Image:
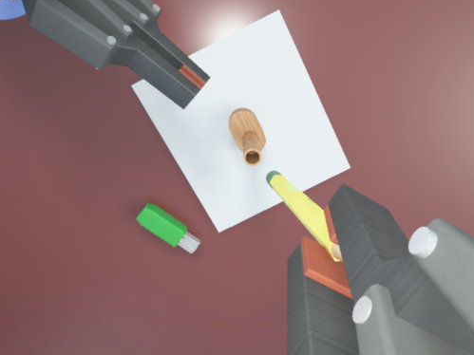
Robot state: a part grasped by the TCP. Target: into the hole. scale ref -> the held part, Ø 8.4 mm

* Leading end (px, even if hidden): (273,178)
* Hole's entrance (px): (252,157)
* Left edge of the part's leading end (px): (267,178)
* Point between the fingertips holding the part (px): (336,235)
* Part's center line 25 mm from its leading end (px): (282,187)
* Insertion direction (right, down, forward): [-0.11, -0.30, 0.95]
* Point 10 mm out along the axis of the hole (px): (253,161)
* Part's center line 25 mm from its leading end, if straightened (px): (277,193)
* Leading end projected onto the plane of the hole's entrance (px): (267,155)
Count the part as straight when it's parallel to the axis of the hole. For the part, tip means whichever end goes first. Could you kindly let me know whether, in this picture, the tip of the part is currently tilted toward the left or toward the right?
The tip is tilted toward the left.
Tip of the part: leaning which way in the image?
Left
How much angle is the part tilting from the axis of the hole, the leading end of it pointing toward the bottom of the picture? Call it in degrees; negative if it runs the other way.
7
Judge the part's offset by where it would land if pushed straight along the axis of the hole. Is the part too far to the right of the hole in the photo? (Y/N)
Y
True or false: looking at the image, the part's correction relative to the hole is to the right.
False
